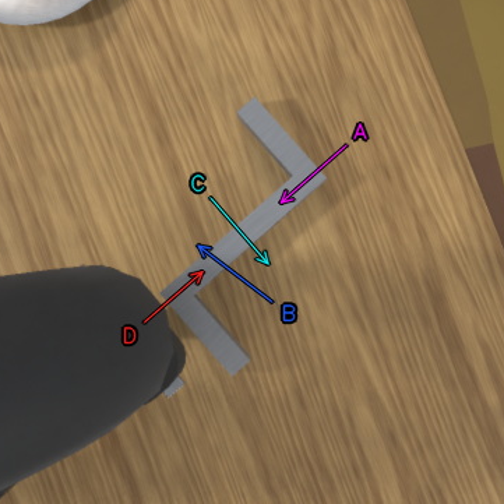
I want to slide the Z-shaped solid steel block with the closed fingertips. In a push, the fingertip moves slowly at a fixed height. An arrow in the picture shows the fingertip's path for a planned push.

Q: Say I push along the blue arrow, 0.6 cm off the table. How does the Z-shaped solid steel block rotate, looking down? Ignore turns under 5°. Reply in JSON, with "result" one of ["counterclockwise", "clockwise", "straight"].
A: {"result": "clockwise"}
